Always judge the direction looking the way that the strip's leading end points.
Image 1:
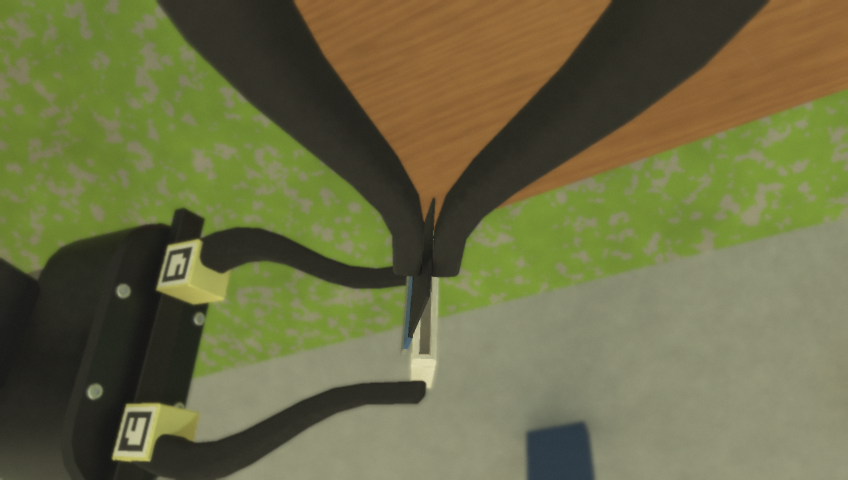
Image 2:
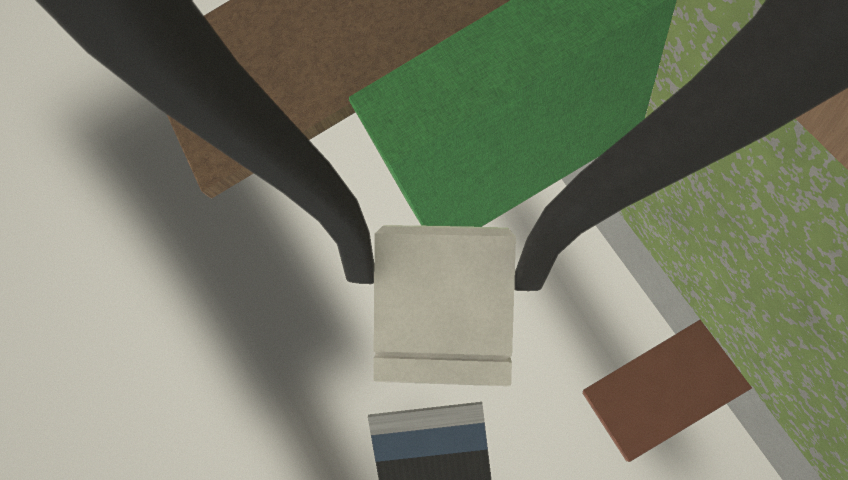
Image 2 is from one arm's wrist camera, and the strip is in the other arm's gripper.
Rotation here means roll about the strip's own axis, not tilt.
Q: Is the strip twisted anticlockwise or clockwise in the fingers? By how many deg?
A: 2° clockwise

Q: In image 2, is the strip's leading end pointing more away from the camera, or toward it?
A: Toward
